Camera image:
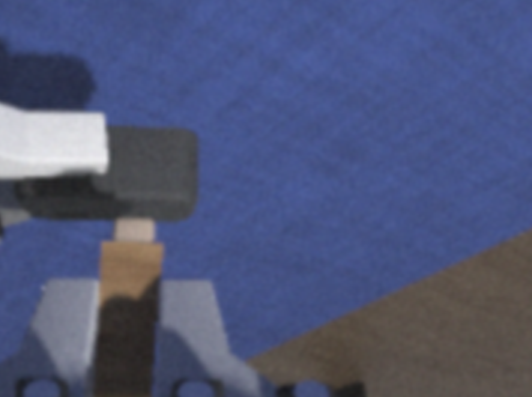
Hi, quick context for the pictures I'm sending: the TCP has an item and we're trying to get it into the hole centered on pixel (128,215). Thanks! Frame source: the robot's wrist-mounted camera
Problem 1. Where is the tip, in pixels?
[134, 223]
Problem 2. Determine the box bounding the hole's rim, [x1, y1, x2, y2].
[112, 213, 144, 217]
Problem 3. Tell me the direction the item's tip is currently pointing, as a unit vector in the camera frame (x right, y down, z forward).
[0.01, -0.85, 0.53]
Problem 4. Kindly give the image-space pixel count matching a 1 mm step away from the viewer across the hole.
1.0
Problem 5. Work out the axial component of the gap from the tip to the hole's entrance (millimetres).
11.5
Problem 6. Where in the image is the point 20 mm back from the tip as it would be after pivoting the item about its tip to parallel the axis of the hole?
[131, 339]
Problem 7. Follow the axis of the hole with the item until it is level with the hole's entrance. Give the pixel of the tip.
[135, 160]
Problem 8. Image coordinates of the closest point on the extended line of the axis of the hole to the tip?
[127, 263]
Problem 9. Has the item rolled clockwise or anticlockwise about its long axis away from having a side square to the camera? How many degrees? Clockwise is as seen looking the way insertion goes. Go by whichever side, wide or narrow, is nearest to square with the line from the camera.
Hard to tell from this view: somewhere between 4° clockwise and 30° anticlockwise. A closer look or another angle would help.
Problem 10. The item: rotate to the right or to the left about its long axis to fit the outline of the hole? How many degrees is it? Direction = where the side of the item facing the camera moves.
Unclear from this view: somewhere between 15° left and 19° right. A closer look or another angle would help.
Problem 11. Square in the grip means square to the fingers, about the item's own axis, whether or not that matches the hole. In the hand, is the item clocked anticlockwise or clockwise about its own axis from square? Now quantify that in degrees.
Can't tell exactly from this view: somewhere between 26° clockwise and 8° anticlockwise. A closer look or another angle would help.
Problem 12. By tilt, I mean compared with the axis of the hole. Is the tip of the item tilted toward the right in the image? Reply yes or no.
yes
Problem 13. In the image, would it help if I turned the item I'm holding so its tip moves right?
No
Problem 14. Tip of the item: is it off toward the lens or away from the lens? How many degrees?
Away from the lens, 20°
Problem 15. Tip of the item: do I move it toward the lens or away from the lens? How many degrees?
Toward the lens, 20°
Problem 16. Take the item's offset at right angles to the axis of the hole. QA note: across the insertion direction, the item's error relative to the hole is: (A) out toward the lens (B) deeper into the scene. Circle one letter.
A
